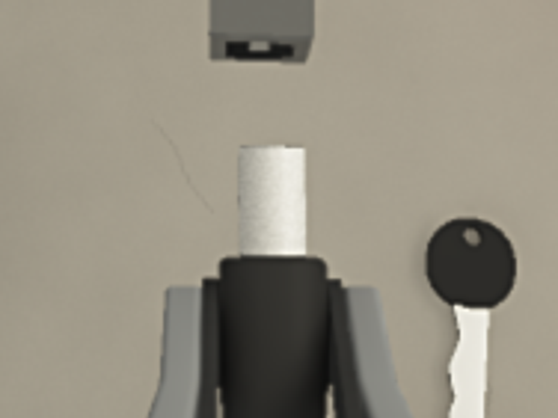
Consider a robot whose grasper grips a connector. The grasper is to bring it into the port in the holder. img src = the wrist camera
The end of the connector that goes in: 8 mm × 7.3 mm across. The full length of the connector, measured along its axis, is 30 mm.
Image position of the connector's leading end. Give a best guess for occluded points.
(270, 150)

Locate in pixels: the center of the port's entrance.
(259, 50)

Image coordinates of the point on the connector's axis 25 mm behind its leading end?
(273, 386)

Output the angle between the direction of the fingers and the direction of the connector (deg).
53°

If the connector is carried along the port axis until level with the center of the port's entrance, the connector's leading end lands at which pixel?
(272, 50)

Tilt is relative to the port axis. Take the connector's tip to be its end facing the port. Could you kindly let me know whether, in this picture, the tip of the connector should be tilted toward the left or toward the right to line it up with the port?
The tip should be tilted toward the right.

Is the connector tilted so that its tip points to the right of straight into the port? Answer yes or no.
no

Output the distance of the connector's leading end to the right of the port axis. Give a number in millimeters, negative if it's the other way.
1.5

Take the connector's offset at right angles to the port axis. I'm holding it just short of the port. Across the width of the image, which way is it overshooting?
To the right.
